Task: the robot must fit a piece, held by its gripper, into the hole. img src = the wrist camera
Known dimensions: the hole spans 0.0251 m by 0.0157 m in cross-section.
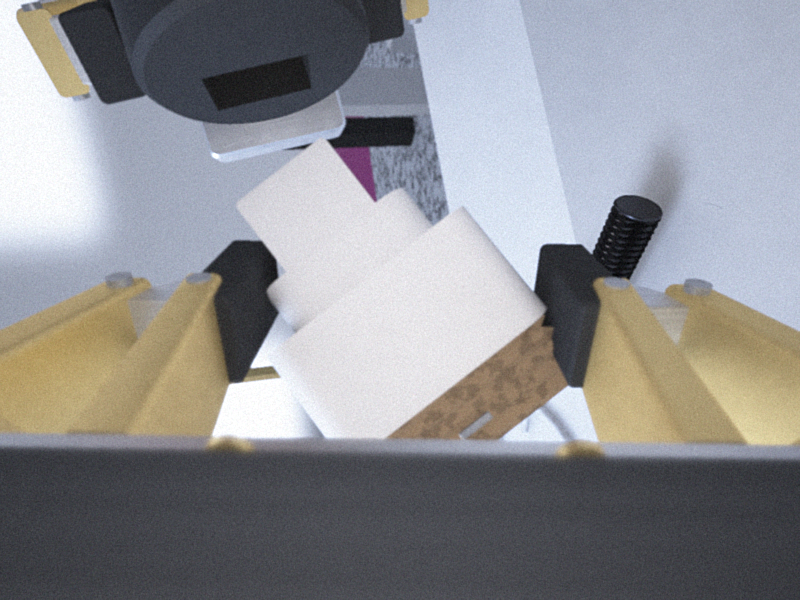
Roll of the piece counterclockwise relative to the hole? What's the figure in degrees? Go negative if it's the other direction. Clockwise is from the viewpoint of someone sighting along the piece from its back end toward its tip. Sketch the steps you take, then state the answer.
Across its tip, its midline runs from (246,209) to (325,148)
Matched to the hole, that would run from (245,207) to (326,150)
So it's rolled about 8° counterclockwise
=> 8
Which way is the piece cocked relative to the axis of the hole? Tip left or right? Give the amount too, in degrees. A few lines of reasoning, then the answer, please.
Tip at (286,178)
50 mm back along its center line: (415,345)
If it were straight, that would be at (349,379)
The difference has a component of 72.5 px right
At about 4.23 px/mm, that's 72.5 / 4.23 = 17.1 mm
Its back end leans asin(17.1 / 50) = 20° that way, so its tip points left
=> Left, 20°
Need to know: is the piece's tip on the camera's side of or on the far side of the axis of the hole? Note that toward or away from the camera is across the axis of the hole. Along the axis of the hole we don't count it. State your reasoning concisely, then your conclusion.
Tip at (286,178), hole at (260,83)
Gap along the axis ≈ 26.0 mm
Pushed straight in, it lands at (253,75)
Its miss has a component of 10.0 px towards the camera
Scale that way ≈ 2.29 px/mm
Offset = 10.0 / 2.29 = 4.4 mm
=> Camera's side
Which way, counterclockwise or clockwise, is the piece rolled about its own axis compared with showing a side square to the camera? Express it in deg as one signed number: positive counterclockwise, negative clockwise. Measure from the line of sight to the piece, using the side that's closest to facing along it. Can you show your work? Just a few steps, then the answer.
Across its tip, its midline runs from (246,209) to (325,148)
Square to the camera, that would run from (246,208) to (325,148)
So it's rolled about 2° counterclockwise
=> 2
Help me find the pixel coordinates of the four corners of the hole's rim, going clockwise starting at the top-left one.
(200,78), (308,54), (311,88), (218,110)
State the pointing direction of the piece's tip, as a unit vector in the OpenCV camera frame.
[-0.61, -0.79, 0.00]
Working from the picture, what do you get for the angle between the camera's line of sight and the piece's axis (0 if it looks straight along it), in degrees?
71°
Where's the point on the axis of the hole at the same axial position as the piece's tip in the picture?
(292,183)
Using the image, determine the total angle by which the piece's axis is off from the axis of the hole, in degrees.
20°
